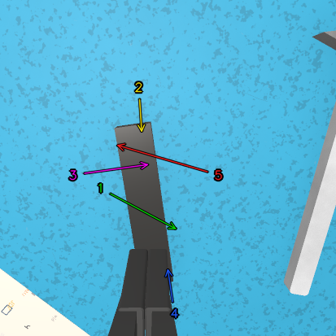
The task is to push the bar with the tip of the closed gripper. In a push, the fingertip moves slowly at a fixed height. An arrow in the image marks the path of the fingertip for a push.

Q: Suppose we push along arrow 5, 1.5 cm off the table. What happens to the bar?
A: It slides, and turns counterclockwise by about 25° (seen from above).

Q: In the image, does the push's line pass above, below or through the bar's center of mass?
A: Above it

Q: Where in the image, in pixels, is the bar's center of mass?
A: (145, 204)

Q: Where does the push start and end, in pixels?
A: From (207, 171) to (117, 145)
